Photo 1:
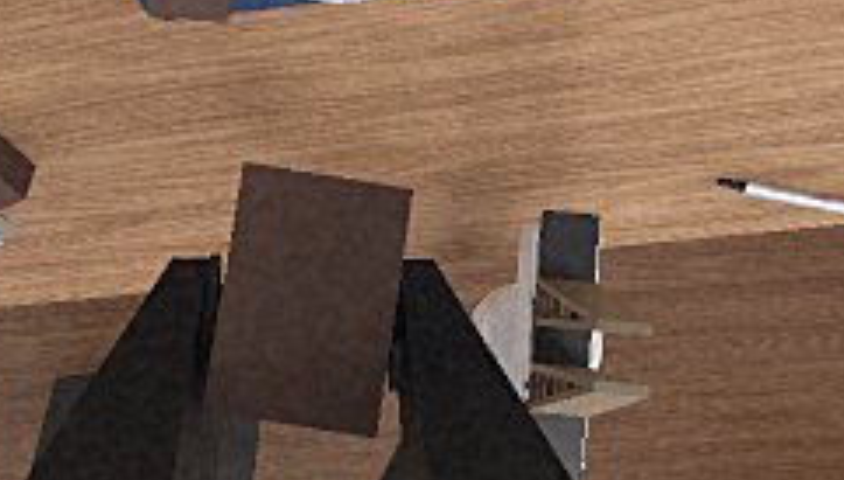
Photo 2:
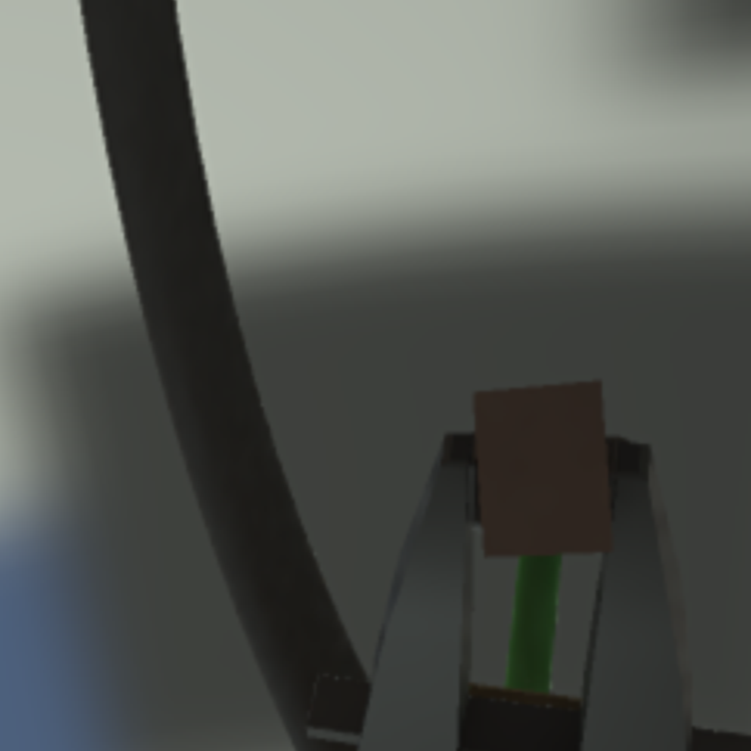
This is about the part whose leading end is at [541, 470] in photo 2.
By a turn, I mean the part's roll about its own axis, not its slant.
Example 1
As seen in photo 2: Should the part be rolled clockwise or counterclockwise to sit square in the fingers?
clockwise
